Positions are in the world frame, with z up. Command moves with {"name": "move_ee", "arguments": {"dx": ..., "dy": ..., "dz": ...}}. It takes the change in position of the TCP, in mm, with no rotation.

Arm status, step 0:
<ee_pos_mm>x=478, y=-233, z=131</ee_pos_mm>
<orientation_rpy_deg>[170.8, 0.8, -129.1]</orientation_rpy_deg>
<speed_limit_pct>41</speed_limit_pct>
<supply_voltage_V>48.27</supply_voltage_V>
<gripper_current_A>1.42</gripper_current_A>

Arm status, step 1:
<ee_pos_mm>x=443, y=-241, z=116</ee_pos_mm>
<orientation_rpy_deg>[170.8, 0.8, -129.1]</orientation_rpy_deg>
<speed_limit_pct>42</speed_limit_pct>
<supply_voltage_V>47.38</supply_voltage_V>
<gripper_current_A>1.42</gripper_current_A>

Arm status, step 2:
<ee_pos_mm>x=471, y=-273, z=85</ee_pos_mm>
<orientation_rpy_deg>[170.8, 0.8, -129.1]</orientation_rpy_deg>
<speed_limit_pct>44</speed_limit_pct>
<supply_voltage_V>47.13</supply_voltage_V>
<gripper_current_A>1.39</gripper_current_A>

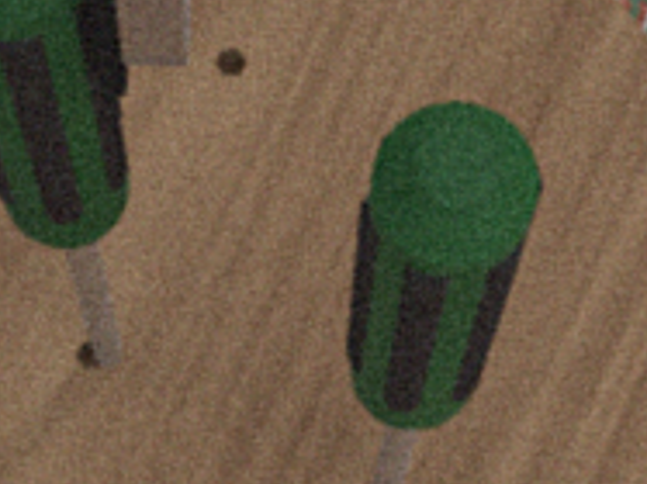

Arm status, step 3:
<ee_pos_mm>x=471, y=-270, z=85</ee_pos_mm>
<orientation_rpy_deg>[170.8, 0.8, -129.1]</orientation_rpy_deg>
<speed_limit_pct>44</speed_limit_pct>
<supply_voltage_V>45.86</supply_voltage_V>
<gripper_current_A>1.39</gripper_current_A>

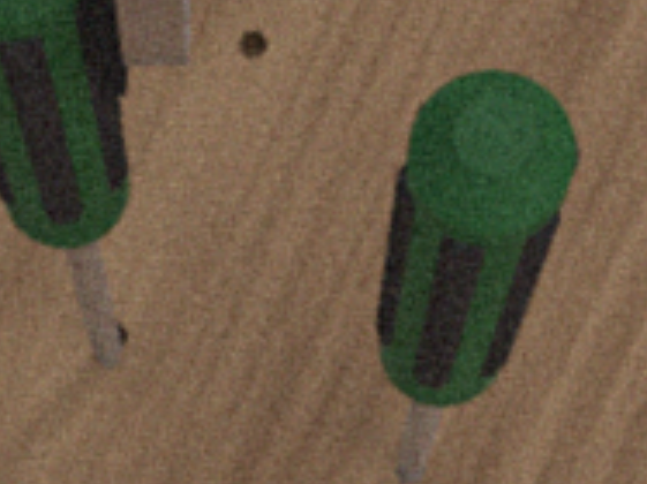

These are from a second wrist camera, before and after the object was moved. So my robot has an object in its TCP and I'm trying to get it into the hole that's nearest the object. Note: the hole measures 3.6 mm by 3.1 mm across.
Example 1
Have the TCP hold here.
{"name": "move_ee", "arguments": {"dx": 0, "dy": 0, "dz": 0}}
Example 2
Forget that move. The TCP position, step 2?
x=471, y=-273, z=85
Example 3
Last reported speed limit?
44%
